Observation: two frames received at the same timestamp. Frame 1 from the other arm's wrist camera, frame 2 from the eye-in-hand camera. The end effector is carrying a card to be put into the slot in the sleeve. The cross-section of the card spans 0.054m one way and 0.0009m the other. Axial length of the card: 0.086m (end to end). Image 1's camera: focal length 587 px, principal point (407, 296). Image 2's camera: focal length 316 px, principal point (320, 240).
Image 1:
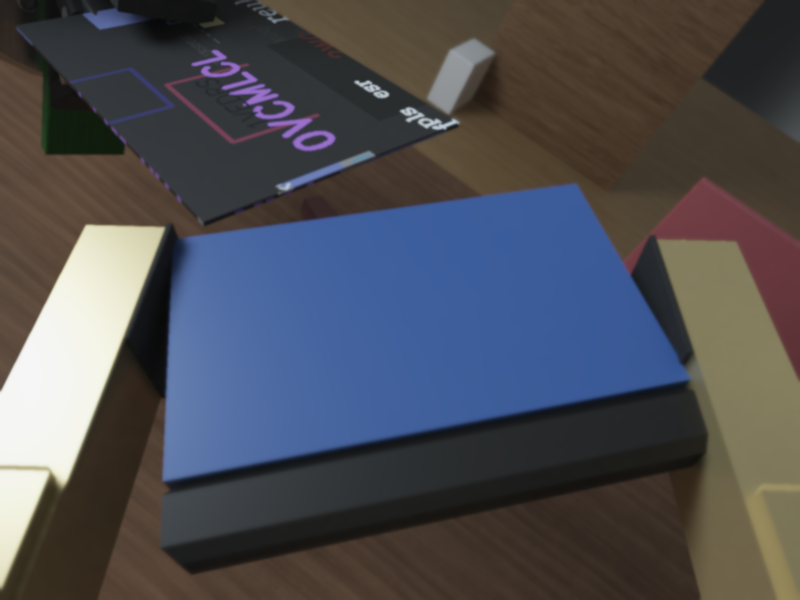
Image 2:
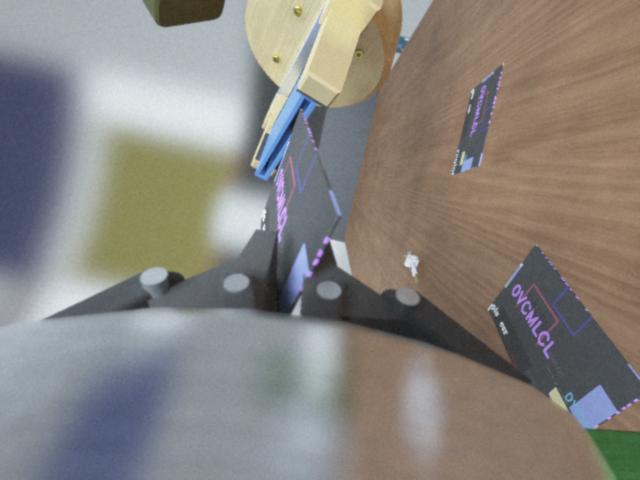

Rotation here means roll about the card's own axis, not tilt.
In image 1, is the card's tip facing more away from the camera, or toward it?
toward

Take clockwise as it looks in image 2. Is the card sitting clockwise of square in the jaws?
yes

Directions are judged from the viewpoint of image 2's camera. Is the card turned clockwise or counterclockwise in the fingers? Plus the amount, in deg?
clockwise, 17 deg
